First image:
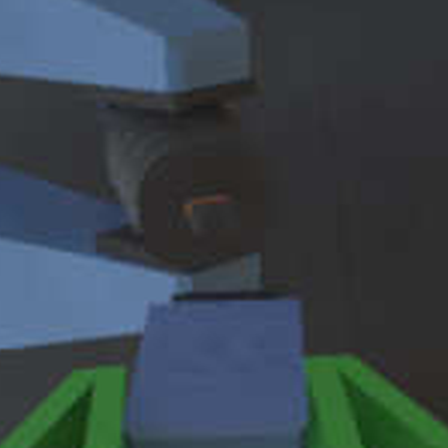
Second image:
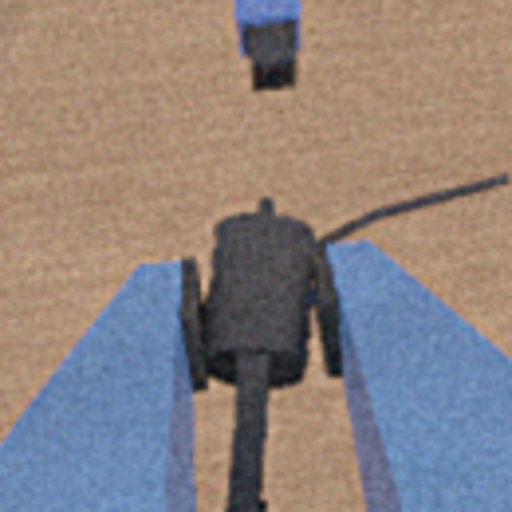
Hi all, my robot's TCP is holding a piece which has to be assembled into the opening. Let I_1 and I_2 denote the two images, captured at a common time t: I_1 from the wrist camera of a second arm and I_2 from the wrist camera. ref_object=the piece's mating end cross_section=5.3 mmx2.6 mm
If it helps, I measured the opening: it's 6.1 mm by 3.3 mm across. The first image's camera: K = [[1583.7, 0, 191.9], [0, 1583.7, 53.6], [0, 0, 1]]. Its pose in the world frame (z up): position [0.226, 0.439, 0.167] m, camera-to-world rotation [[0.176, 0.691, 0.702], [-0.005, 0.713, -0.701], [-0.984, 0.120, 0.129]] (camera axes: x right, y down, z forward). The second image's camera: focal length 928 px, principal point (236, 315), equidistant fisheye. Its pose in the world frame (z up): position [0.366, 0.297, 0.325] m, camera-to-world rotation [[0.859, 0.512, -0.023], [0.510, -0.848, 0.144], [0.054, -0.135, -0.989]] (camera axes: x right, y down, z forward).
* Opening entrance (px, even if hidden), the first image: (228, 328)
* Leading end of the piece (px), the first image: (220, 227)
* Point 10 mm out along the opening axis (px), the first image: (231, 294)
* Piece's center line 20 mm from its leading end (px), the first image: (178, 159)
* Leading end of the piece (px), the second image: (266, 206)
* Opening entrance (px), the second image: (275, 78)
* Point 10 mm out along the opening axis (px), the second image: (282, 134)
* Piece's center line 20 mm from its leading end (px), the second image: (258, 324)
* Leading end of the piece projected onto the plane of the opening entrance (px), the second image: (252, 77)
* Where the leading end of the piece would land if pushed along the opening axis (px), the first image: (214, 290)

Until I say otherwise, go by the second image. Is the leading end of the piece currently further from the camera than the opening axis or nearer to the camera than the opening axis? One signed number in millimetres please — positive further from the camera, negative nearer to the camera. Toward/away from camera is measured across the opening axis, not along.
-1

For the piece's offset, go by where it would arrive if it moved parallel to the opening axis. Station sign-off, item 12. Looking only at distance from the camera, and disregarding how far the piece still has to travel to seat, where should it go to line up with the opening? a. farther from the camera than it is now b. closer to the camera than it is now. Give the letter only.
a

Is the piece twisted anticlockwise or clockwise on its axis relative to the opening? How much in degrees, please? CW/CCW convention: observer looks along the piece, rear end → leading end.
0°

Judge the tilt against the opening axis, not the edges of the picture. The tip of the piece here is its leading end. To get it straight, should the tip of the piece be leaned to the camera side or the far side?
Lean it 16° to the camera side.

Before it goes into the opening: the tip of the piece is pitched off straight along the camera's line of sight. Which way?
Away from the lens

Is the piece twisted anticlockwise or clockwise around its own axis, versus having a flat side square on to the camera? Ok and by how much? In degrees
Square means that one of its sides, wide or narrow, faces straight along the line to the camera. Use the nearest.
Hard to tell from this view: probably between 40° clockwise and 13° anticlockwise. I'd look again from closer, or from another side.

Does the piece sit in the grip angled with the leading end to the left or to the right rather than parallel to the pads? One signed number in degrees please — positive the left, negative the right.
-9

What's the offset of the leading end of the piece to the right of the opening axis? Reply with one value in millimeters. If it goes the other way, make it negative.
-4

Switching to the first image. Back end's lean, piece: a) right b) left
b

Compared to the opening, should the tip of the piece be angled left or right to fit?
Left.
